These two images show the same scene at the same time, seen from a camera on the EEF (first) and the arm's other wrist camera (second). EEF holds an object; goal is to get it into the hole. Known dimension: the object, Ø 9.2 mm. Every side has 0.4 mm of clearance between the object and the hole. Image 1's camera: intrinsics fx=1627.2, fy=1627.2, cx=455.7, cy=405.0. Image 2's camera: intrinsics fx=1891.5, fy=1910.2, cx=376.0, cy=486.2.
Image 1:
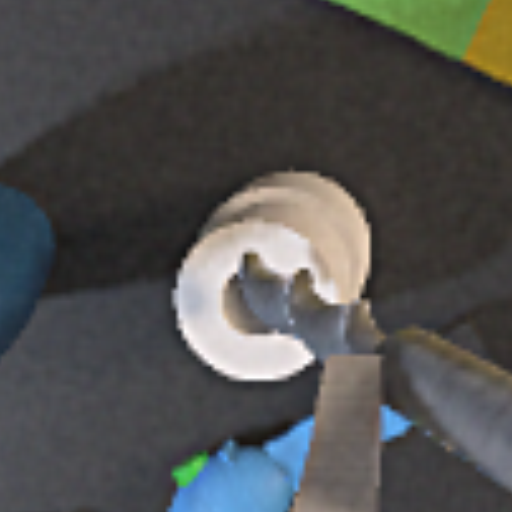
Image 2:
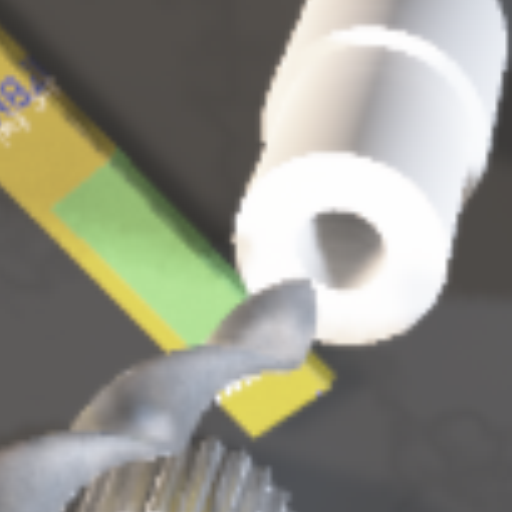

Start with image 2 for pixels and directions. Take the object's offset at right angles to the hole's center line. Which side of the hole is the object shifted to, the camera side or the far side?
The far side, 4 mm.
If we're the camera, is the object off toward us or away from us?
away from us
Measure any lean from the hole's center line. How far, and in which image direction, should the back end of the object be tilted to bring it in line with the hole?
22° to the right
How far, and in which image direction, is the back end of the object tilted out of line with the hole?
22° to the left
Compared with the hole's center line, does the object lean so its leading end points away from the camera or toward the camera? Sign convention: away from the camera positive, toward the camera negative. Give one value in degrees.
4
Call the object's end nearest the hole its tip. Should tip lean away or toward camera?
toward
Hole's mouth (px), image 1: [256, 301]
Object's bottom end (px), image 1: [259, 280]
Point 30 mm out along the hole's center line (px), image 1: [228, 342]
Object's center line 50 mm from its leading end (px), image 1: [376, 350]
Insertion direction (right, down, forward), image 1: [0.00, -0.23, 0.97]
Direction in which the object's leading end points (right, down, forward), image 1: [-0.37, -0.23, 0.90]
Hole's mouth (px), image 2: [339, 252]
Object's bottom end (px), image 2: [300, 315]
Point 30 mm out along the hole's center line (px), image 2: [293, 406]
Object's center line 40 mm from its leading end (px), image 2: [83, 457]
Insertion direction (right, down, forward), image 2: [0.14, -0.59, 0.80]
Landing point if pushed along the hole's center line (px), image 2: [312, 277]
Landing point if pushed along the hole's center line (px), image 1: [265, 271]
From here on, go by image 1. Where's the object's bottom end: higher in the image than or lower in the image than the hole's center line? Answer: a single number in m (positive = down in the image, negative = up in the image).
-0.004
